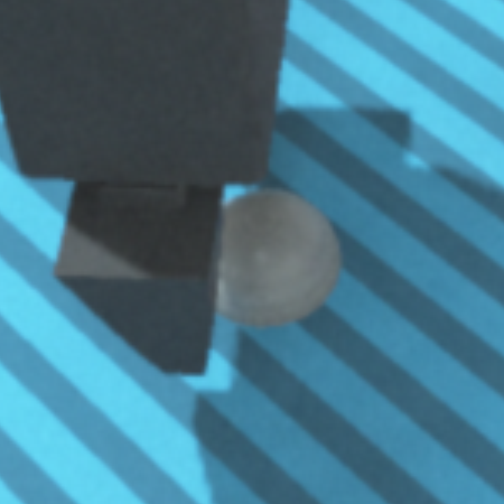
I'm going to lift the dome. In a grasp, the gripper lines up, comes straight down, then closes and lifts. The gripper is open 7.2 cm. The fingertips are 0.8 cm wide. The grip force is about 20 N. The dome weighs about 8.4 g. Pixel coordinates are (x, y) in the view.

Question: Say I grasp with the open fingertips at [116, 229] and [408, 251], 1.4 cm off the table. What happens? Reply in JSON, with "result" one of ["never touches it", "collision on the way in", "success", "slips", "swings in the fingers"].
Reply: {"result": "slips"}
